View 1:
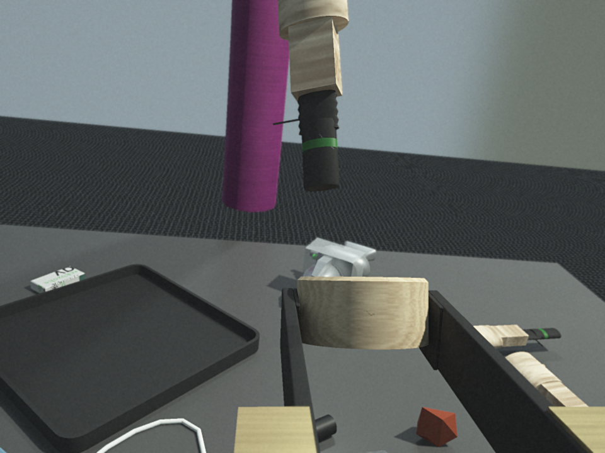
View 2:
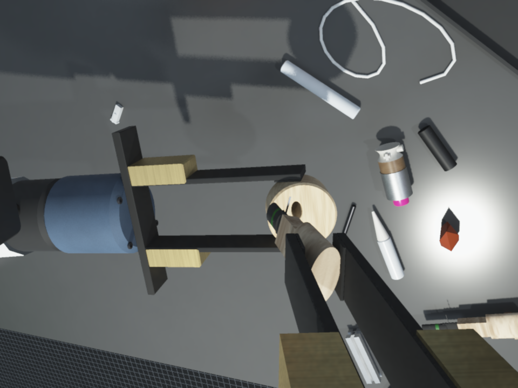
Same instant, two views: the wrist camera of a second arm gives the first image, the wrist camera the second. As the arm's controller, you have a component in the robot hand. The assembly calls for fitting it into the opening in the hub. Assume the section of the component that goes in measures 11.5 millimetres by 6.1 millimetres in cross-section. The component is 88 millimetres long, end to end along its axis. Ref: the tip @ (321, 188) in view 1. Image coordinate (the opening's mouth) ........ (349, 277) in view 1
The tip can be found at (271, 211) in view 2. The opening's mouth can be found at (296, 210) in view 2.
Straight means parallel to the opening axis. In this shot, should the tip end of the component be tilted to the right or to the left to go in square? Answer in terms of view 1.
It should be tilted to the left.

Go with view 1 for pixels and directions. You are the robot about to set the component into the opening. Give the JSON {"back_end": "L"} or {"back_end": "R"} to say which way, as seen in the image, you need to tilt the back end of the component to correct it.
{"back_end": "R"}

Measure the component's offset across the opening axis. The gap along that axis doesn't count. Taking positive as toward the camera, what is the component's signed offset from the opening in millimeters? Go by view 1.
+18.1 mm

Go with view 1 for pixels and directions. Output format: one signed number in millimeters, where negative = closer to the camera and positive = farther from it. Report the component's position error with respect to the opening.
-18.1

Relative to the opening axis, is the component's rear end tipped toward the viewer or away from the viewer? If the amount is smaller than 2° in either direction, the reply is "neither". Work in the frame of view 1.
Away

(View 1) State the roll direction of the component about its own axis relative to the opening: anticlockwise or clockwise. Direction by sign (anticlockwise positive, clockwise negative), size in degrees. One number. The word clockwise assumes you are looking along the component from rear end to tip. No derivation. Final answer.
-22

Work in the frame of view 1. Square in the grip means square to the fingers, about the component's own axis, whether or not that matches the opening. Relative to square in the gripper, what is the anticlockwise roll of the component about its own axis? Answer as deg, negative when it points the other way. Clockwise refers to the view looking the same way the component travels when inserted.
-14

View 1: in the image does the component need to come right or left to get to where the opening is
right

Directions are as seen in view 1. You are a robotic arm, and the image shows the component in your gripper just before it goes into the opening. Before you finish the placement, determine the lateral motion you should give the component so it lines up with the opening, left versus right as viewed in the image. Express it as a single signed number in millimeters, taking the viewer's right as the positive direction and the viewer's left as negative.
+9.2 mm

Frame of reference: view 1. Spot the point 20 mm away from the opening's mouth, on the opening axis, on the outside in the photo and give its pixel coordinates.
(349, 218)

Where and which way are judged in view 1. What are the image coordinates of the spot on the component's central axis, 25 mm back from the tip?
(317, 114)

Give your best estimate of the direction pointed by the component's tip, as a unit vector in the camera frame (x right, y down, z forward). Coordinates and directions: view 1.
[0.04, 0.97, -0.26]

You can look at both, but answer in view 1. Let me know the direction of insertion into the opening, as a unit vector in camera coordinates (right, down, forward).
[-0.02, 0.99, -0.11]

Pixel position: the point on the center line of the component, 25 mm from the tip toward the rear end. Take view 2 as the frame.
(282, 225)

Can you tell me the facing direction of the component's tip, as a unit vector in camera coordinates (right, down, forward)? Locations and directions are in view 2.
[-0.19, -0.23, 0.95]

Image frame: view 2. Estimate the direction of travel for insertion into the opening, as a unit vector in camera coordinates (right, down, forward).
[-0.05, -0.30, 0.95]

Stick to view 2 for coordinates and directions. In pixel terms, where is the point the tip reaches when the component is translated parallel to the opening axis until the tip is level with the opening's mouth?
(268, 196)

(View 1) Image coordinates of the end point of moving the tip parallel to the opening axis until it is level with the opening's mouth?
(320, 276)
